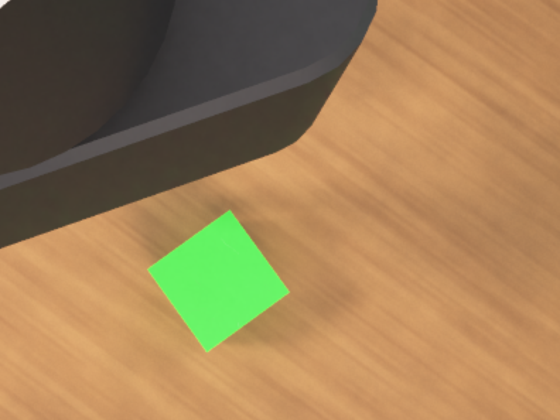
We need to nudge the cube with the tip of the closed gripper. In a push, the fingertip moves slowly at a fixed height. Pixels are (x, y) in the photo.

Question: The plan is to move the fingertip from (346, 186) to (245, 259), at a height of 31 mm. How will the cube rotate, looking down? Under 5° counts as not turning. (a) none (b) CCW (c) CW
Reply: a
